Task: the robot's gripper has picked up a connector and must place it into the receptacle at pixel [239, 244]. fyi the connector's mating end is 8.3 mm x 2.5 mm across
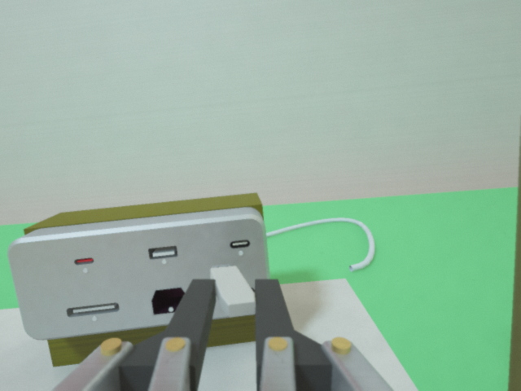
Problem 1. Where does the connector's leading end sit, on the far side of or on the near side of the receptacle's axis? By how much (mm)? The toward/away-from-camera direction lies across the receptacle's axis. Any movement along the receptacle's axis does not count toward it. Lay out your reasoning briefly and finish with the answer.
Tip at (221,267), receptacle at (239,244)
Gap along the axis ≈ 11.8 mm
Pushed straight in, it lands at (221,257)
Its miss has a component of 13.3 px to the far side
Scale that way ≈ 2.09 px/mm
Offset = 13.3 / 2.09 = 6.4 mm
Answer: Far side, 6.4 mm

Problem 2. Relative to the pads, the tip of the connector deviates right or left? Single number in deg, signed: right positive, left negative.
-14

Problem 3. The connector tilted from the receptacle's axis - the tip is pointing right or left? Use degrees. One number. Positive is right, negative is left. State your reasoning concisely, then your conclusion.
Tip at (221,267)
30 mm back along its center line: (234,293)
If it were straight, that would be at (218,301)
The difference has a component of 15.7 px right
At about 2.97 px/mm, that's 15.7 / 2.97 = 5.3 mm
Its tail end leans asin(5.3 / 30) = 10° that way, so its tip points left
Answer: -10

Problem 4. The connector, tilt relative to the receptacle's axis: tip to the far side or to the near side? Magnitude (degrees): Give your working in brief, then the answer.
Tip at (221,267)
30 mm back along its center line: (234,293)
If it were straight, that would be at (218,301)
The difference has a component of 6.7 px to the near side
At about 2.77 px/mm, that's 6.7 / 2.77 = 2.4 mm
Its tail end leans asin(2.4 / 30) = 5° that way, so its tip points to the far side
Answer: Far side, 5 degrees
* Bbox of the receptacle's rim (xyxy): [230, 240, 249, 247]
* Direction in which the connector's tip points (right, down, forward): [-0.25, -0.08, 0.97]
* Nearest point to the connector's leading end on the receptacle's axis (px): (240,252)
